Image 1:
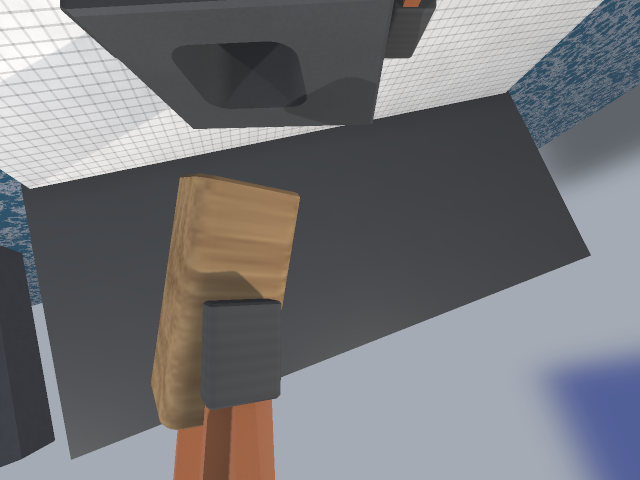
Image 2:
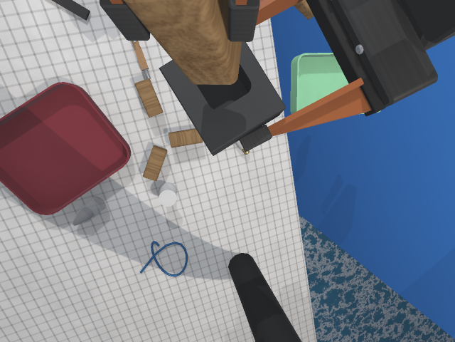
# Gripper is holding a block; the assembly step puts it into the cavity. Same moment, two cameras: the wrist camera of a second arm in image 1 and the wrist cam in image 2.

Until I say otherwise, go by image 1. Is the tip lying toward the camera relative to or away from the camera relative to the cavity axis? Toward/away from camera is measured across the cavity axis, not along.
Away

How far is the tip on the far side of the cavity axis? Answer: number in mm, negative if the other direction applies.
2.4

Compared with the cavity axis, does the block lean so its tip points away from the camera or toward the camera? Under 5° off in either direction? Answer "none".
Toward

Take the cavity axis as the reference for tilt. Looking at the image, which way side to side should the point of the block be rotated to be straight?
Left

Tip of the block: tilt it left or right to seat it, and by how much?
Left by 7°

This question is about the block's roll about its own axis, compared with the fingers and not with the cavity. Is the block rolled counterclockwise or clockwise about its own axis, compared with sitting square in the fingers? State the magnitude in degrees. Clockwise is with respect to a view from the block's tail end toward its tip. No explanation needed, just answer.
Clockwise, 6°

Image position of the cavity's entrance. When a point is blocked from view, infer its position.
[246, 81]

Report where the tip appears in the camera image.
[239, 184]

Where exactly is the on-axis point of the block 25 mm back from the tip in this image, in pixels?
[223, 288]

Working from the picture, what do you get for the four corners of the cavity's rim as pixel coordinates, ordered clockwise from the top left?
[160, 46], [294, 40], [309, 106], [212, 109]

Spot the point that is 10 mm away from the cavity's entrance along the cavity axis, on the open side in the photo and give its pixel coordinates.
[245, 122]

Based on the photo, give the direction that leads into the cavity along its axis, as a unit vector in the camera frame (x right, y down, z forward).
[0.01, -1.00, 0.09]

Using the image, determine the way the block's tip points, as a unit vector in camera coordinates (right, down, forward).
[0.17, -0.98, -0.06]

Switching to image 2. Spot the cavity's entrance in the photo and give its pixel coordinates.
[222, 80]

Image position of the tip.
[215, 60]

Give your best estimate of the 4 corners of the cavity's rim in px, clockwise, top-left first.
[189, 73], [230, 48], [255, 88], [214, 113]

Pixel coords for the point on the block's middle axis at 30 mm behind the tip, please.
[192, 15]

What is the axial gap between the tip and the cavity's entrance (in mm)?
24.1 mm

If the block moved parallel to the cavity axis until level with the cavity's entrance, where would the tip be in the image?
[217, 80]

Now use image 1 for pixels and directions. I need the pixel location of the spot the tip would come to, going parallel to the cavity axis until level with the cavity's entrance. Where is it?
[242, 85]
